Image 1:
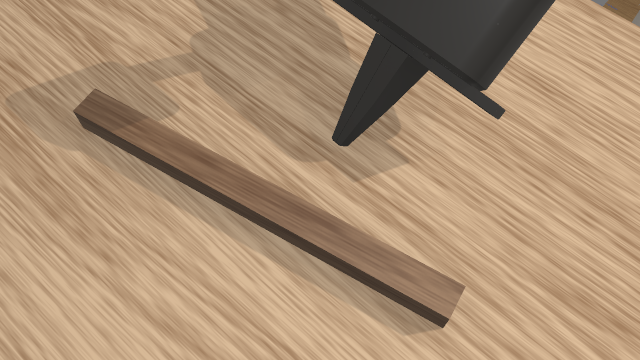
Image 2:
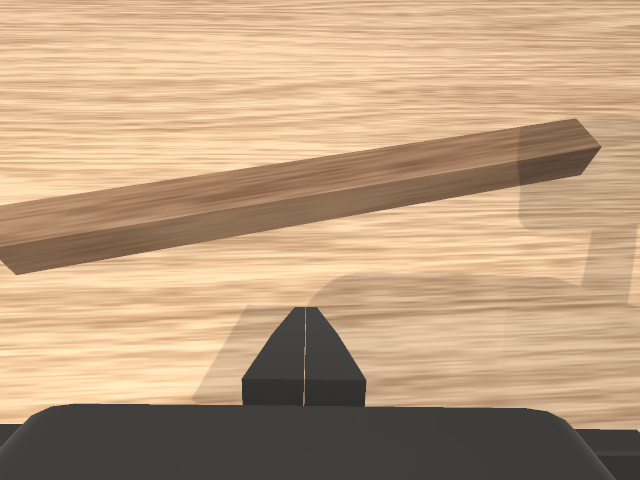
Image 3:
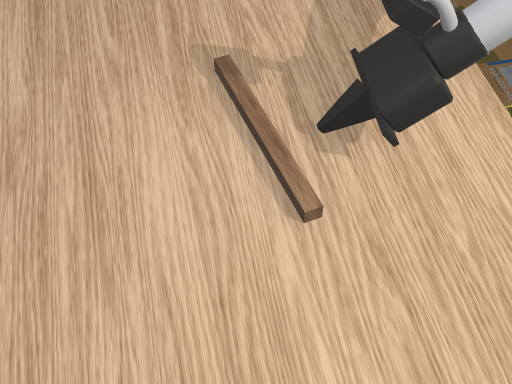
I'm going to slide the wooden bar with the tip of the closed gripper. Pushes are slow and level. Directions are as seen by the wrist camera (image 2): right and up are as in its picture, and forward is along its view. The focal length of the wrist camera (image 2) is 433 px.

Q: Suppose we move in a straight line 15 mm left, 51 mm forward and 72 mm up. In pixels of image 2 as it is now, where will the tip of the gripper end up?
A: [273, 130]

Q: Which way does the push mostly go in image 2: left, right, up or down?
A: up

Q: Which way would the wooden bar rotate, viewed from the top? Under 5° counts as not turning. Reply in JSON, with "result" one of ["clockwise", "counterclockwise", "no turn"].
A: {"result": "clockwise"}

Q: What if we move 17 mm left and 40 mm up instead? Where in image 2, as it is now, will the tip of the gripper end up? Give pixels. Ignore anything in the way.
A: [251, 190]

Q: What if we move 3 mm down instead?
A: [306, 330]

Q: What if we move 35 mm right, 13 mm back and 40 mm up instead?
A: [427, 184]
